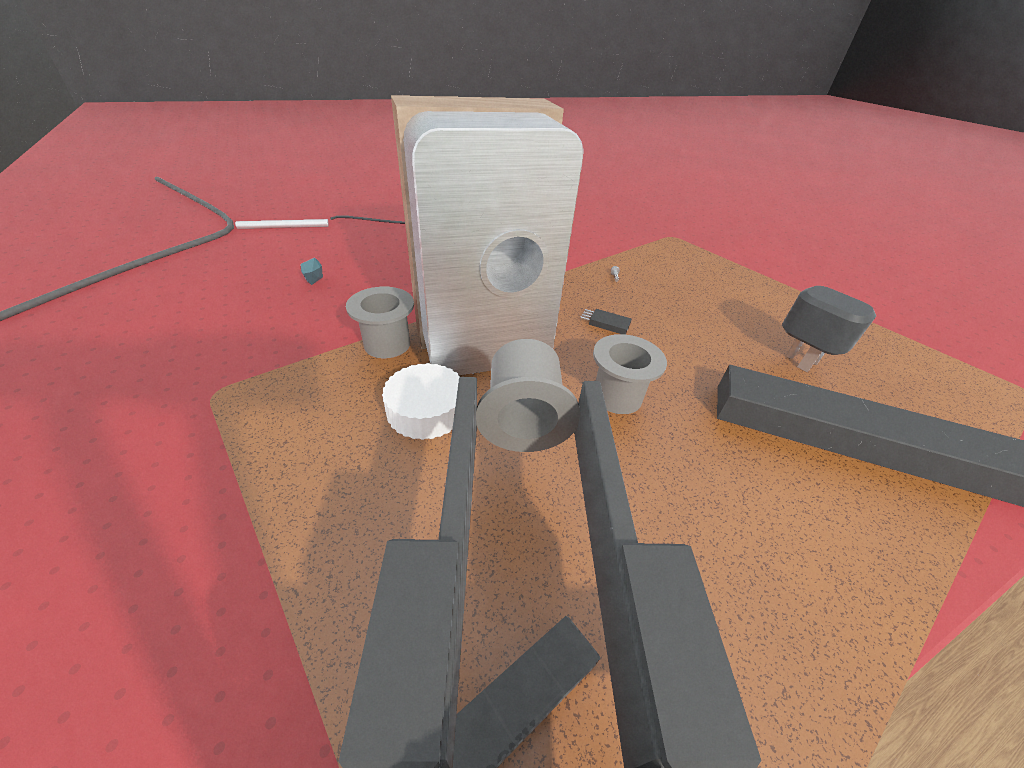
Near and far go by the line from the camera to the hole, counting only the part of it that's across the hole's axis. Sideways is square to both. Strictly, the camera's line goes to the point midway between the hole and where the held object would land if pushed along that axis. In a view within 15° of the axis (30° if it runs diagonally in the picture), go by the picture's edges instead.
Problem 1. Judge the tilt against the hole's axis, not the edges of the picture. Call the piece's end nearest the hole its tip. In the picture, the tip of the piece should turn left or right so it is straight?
left

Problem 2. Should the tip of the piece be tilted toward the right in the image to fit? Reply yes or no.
no

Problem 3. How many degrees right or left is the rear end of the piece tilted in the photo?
14.7° left.

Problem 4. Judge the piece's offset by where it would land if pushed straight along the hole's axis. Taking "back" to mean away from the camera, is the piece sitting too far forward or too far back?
too far back

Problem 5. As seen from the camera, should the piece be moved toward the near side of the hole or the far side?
near

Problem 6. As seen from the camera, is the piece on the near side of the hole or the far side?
far

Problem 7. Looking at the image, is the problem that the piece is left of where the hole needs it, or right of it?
It's left of it.

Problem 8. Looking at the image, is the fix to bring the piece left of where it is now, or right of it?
The fix is to bring it right.

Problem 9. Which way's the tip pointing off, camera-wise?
Away from the camera.
